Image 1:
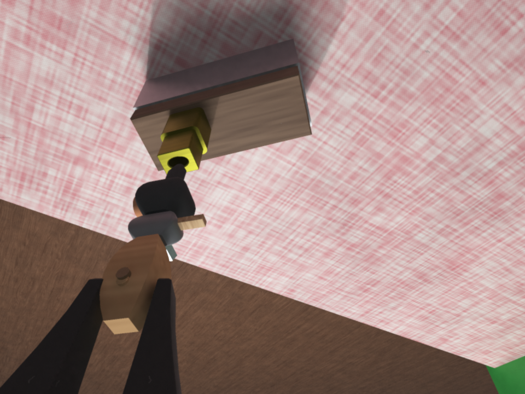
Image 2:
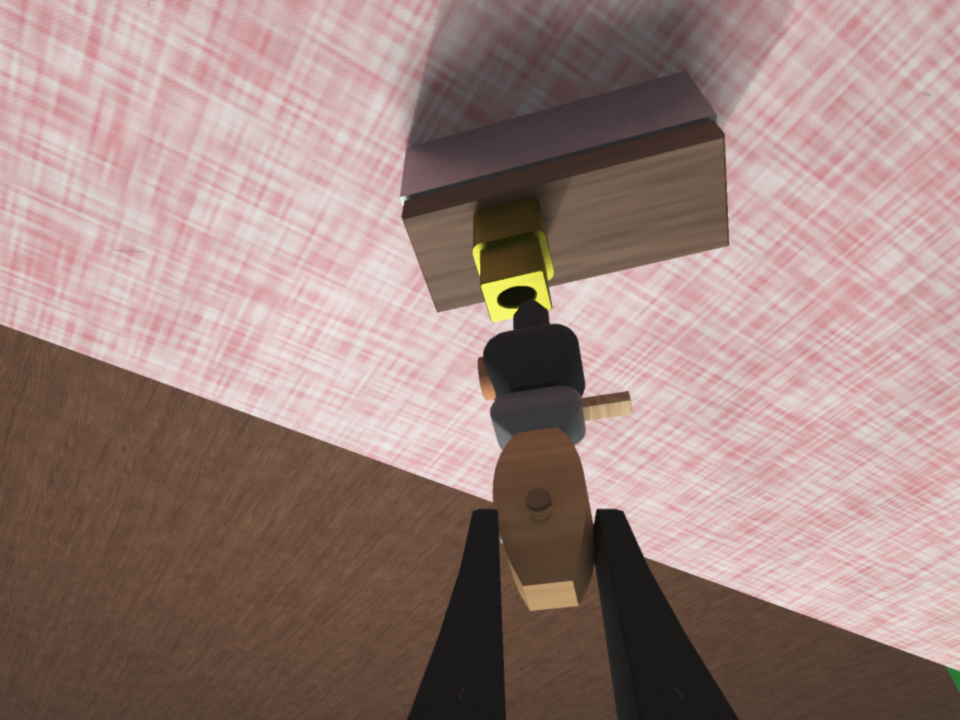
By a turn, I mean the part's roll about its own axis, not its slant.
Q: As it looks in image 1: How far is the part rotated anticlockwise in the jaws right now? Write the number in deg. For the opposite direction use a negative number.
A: 13
